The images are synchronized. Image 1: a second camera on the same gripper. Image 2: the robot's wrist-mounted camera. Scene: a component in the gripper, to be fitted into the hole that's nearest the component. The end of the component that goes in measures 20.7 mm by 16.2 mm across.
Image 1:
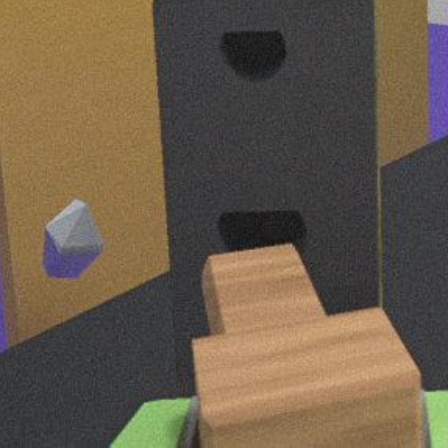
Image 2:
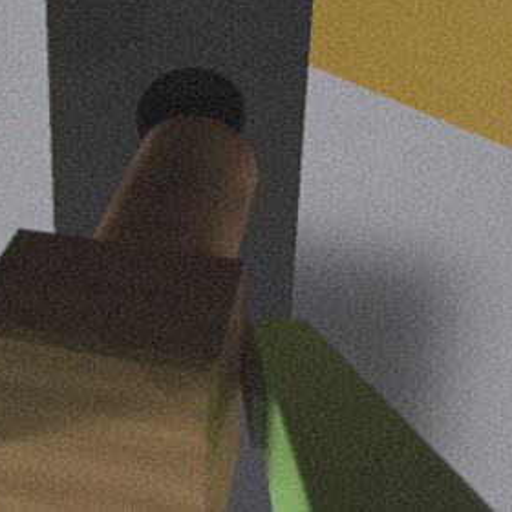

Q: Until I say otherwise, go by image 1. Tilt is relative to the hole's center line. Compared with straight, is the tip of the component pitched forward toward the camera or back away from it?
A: The tip is pitched back away from the camera.
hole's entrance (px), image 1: (261, 236)
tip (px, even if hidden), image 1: (251, 274)
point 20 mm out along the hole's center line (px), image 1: (250, 278)
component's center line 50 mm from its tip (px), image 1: (299, 428)
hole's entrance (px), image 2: (191, 118)
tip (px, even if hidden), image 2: (197, 166)
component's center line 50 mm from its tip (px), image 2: (120, 363)
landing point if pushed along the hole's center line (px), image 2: (190, 118)
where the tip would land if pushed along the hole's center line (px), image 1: (261, 236)
